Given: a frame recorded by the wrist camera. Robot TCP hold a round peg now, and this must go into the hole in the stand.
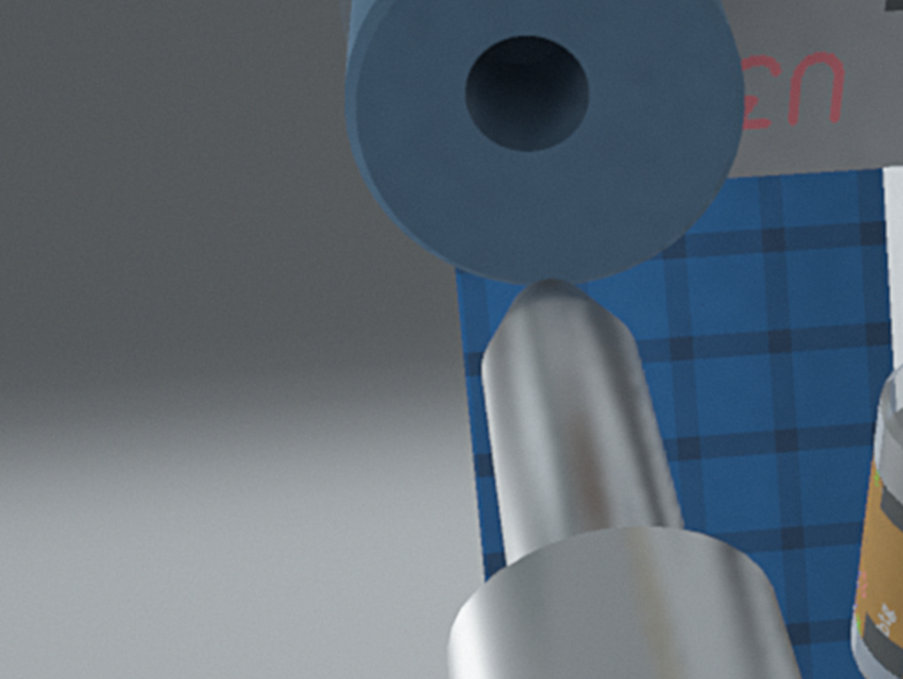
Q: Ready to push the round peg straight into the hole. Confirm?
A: Not yet. Swing the round peg's back end 3.1° to the left, pivoting on its tip. Then slide it straight in.

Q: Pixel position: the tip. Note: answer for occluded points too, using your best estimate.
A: x=550, y=311

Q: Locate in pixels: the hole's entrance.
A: x=527, y=95

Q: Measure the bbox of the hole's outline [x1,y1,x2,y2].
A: [464, 35, 589, 151]

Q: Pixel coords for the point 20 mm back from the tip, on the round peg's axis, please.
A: x=577, y=447

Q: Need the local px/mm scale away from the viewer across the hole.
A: 7.9

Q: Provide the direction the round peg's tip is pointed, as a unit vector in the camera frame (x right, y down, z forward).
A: [-0.18, -0.72, 0.68]

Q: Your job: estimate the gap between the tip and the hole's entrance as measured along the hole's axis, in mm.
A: 43.1

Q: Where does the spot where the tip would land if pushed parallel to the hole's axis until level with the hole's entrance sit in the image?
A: x=527, y=95

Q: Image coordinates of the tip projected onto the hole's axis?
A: x=550, y=311

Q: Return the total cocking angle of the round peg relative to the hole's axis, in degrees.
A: 3.1
